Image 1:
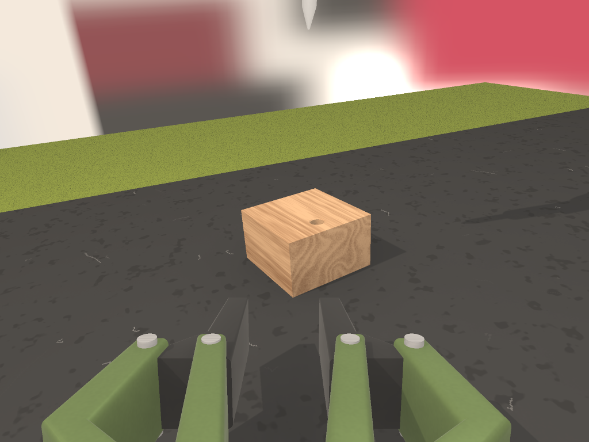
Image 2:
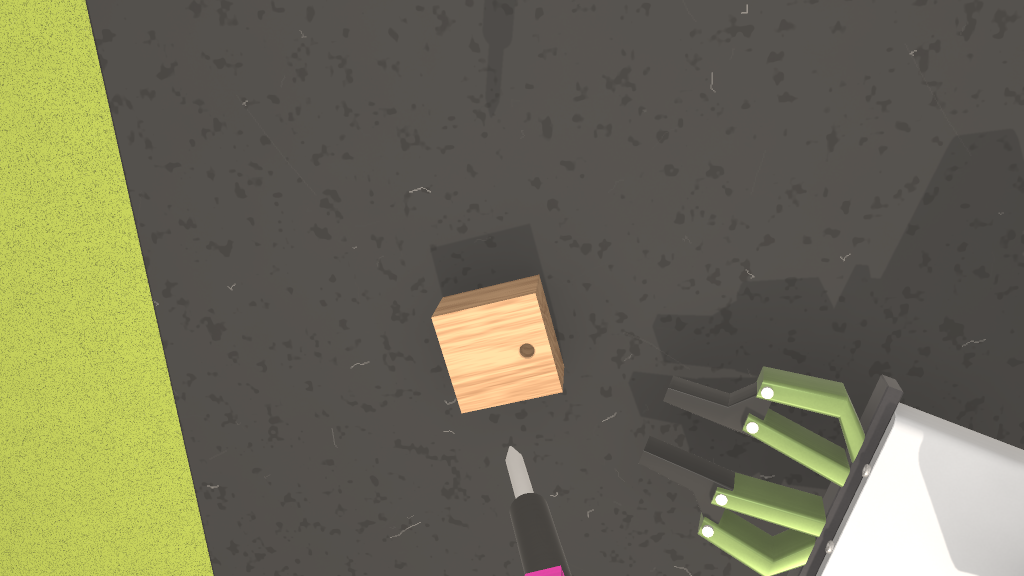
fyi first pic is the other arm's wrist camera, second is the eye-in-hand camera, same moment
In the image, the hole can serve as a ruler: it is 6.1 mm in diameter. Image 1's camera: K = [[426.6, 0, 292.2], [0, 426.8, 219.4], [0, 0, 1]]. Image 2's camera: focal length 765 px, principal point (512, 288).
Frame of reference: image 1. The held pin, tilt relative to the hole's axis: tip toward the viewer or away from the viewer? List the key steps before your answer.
If it were straight, the held pin would be seen about 89° from end-on
It's seen about 76° from end-on
Its back end leans 89 - 76 = 13° toward the viewer, so its tip points away from the viewer
=> away
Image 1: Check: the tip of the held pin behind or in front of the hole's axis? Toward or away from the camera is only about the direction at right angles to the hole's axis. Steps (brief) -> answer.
Image 1: tip at (308, 29), hole at (317, 221)
Image 2: tip at (510, 446), hole at (526, 351)
Let g be the gap along the axis, d the offset away from image 1's camera, and s the offset to the right in image 1
s ≈ -0.1 mm
In image 1 it looks 69.6 mm out along the axis: 0.9 g + 0.43 d = 69.6
In image 2 it looks 0.6 mm across the axis (right is positive): -0.99 d + 0.16 s = 0.6
Solving: g = 77.6 mm, d = -0.6 mm
=> in front
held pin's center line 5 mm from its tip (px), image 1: (309, 14)
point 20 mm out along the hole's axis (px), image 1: (315, 178)
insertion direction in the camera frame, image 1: [0.06, 0.90, 0.42]
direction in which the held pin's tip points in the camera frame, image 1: [-0.01, 0.79, 0.62]
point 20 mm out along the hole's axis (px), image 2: (523, 370)
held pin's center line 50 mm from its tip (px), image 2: (540, 548)
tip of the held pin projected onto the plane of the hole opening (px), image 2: (528, 351)
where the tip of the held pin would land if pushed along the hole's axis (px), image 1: (316, 222)
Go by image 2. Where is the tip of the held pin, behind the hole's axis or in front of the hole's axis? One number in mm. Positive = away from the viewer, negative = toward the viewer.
0.3
